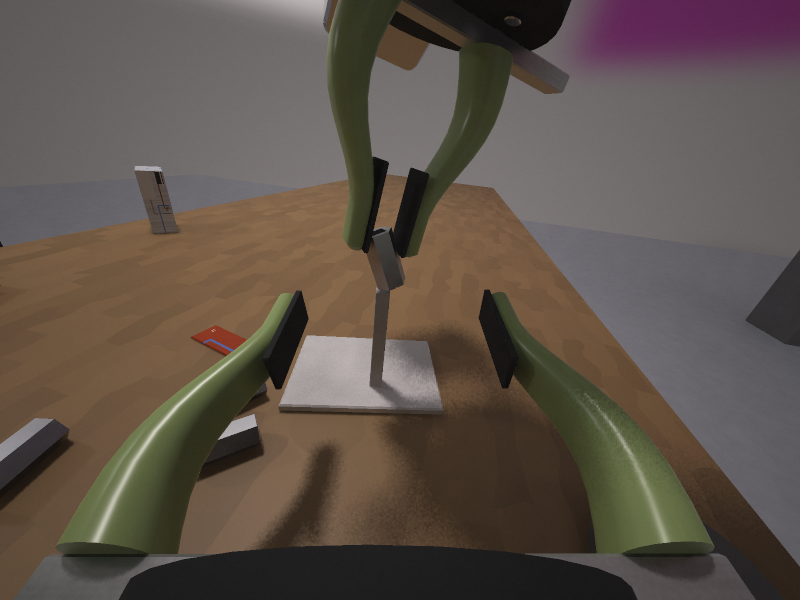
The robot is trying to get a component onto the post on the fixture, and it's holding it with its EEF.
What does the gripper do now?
Swing the component's rear end 20° to the right, pivoting on its leading end. Turn it 19° clockwise, as seen from its rear end. Move the component 4 mm to the left. Then push it straight on.

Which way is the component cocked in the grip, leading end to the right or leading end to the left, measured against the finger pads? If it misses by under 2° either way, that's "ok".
right
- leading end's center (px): [392, 283]
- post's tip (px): [383, 290]
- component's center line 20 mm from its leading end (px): [379, 242]
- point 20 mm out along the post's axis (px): [386, 248]
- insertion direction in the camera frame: [-0.10, 0.88, 0.46]
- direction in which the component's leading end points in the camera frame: [0.25, 0.84, 0.48]
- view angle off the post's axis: 64°
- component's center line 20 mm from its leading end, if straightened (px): [396, 240]
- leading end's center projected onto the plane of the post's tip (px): [391, 291]
